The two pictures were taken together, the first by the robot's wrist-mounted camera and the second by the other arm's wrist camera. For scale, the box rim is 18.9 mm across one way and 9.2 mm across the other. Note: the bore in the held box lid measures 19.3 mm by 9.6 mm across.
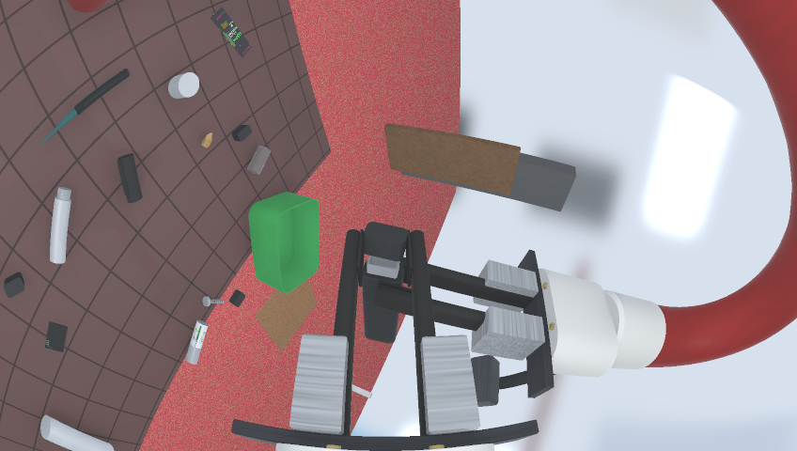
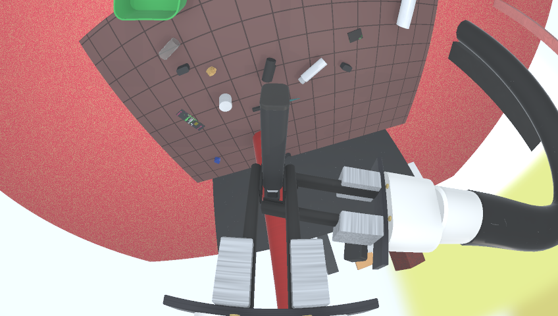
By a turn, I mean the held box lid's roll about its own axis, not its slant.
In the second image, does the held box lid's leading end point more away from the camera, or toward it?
toward
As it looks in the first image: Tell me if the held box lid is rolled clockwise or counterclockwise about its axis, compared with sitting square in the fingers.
clockwise
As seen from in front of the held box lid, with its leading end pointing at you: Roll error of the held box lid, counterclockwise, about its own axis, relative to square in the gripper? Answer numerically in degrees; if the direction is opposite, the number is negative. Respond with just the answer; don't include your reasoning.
+12.8
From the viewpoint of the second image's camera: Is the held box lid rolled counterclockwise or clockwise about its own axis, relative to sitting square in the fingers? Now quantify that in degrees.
12.8° counterclockwise
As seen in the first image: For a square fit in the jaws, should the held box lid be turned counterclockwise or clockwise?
counterclockwise
